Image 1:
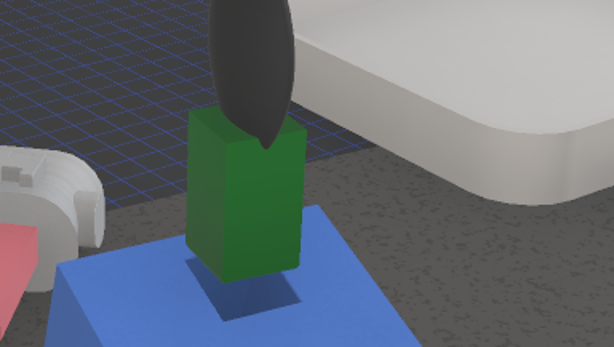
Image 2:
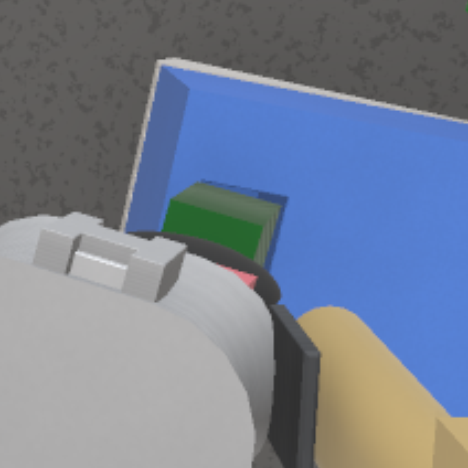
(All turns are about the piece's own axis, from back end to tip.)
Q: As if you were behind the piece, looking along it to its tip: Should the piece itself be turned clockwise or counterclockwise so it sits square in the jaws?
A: counterclockwise
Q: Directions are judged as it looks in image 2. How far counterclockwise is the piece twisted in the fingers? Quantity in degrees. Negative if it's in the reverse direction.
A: -14
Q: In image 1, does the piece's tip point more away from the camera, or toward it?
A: away
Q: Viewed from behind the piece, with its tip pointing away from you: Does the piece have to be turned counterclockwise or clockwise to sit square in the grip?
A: counterclockwise
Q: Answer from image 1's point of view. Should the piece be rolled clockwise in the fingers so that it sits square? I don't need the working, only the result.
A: no
